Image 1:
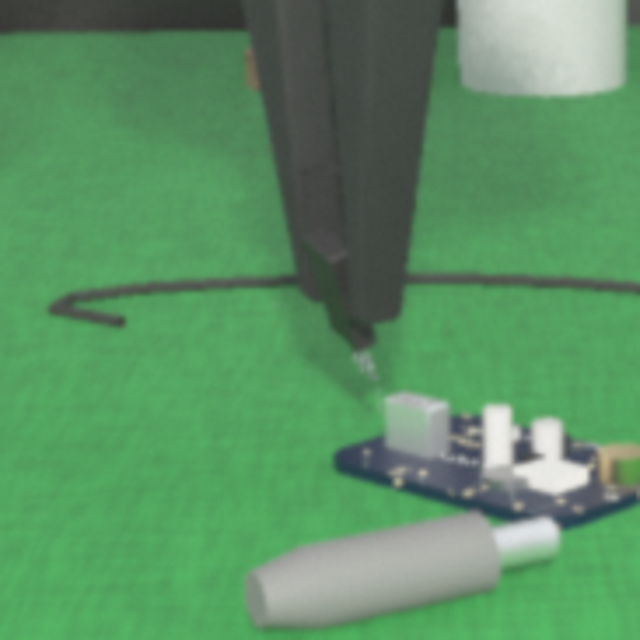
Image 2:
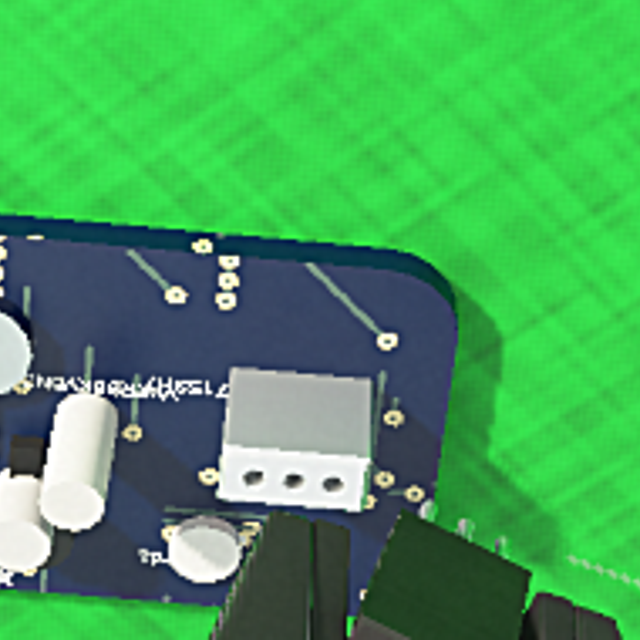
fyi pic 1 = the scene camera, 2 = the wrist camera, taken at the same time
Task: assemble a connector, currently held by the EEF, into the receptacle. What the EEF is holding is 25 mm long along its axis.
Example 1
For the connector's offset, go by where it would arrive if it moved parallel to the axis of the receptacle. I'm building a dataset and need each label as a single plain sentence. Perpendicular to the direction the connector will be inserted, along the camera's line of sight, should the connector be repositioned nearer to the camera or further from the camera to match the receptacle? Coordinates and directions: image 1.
It should be repositioned nearer to the camera.
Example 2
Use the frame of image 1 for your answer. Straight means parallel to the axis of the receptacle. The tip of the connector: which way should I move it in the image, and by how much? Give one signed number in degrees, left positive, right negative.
11°
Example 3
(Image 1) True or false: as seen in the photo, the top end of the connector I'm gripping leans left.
True
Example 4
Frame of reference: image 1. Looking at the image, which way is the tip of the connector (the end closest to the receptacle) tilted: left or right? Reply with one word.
right
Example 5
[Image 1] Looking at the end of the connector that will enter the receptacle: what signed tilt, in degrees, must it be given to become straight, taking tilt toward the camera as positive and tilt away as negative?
24°
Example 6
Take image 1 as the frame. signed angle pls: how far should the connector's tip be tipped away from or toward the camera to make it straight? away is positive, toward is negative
-24°
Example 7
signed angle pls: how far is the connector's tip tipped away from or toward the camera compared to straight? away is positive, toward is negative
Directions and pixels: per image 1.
+24°
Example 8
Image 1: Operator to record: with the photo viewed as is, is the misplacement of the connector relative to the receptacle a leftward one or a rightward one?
Leftward
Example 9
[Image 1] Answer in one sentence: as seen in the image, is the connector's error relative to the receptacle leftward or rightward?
Its error is leftward.
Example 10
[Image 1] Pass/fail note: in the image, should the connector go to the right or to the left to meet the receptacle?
To the right
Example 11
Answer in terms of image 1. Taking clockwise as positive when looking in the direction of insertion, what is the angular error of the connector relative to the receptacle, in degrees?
17°
